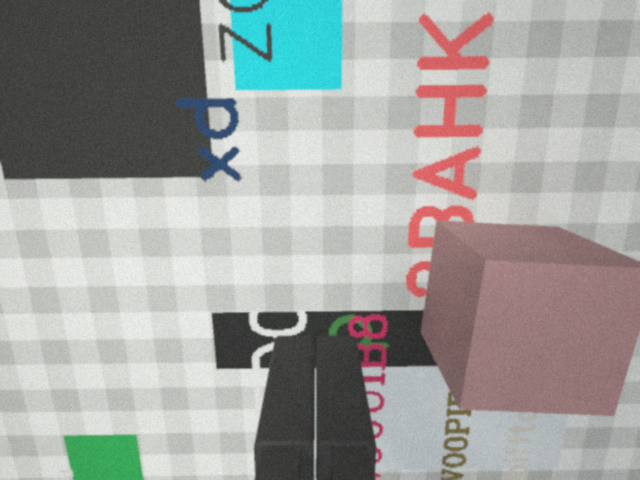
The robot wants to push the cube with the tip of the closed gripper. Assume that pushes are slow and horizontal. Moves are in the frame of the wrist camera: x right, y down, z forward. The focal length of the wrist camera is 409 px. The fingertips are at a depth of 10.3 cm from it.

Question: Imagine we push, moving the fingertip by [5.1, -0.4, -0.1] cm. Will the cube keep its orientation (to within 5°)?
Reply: No.

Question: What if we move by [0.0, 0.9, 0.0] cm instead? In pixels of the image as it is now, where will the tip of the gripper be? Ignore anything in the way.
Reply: [315, 385]

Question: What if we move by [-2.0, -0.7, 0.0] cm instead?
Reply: [236, 323]

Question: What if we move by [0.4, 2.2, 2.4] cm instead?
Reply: [328, 399]
